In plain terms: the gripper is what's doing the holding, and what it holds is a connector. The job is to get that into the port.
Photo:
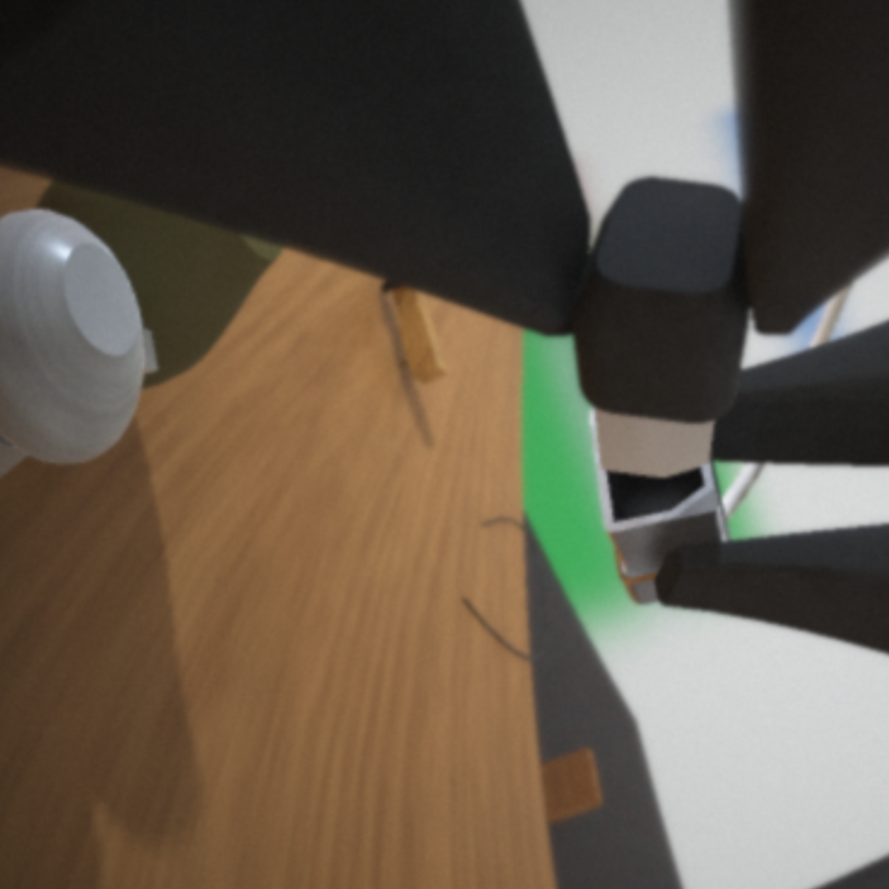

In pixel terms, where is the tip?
[663, 417]
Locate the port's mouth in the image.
[651, 456]
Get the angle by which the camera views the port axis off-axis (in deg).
31°
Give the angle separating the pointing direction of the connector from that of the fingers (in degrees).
21°
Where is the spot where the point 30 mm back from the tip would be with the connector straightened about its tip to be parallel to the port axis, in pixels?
[632, 267]
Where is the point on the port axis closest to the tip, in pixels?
[639, 411]
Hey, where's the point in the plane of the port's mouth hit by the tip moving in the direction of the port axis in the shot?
[673, 462]
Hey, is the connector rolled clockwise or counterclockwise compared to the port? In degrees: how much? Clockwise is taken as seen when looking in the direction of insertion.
Clockwise, 17°
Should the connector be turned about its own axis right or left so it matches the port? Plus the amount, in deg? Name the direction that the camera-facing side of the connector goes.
Right, 17°
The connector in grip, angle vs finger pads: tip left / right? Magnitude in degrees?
Left, 8°
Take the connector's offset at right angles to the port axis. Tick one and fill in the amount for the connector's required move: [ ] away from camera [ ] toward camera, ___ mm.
Away from camera, 2 mm
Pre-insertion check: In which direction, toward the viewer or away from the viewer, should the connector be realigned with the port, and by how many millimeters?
Away from the viewer, 2 mm
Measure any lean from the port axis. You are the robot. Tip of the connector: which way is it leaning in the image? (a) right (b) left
b
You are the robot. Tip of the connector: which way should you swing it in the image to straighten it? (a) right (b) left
a
